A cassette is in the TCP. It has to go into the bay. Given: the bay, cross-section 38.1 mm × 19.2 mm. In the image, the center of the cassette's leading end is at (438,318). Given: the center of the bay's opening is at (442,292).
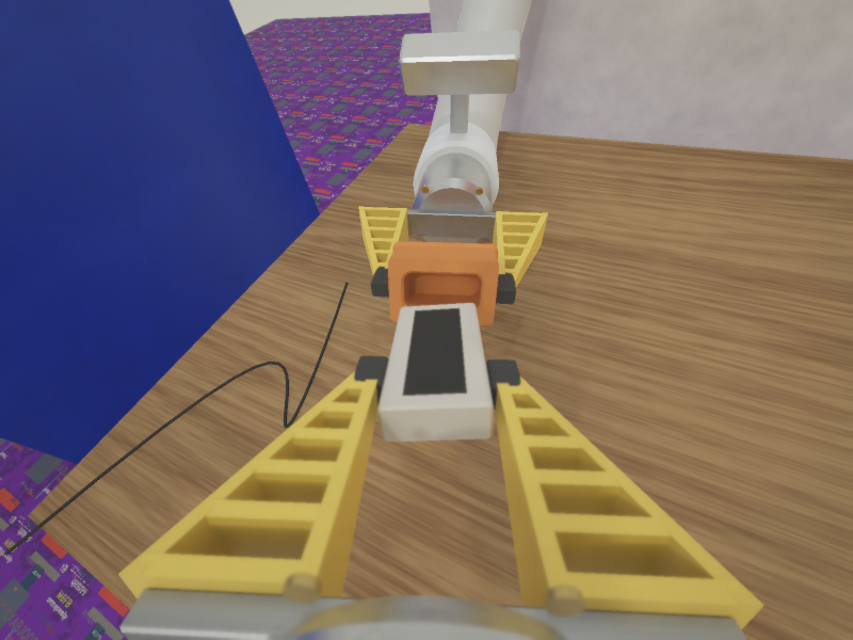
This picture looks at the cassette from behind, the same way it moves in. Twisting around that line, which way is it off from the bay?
Counterclockwise.
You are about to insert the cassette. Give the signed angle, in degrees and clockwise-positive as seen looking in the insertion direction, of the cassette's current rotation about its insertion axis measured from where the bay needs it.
-5°
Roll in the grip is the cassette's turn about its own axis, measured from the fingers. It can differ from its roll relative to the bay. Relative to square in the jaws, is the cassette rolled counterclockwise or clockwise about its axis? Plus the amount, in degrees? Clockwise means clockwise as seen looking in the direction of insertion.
5 degrees counterclockwise
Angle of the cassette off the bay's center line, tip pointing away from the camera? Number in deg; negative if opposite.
-2
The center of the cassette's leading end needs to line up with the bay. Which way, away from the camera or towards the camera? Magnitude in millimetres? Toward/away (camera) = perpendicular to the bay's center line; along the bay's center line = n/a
3 mm towards
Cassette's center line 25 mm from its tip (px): (437,349)
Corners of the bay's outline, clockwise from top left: (403,273), (482,275), (479,312), (404,309)
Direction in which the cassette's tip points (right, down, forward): [0.04, -0.48, 0.87]
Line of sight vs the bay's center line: 23 degrees
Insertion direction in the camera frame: [0.08, -0.45, 0.89]
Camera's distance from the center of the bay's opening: 17.9 cm
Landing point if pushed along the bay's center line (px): (440,298)
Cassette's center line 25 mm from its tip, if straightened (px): (435,347)
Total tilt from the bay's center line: 3 degrees
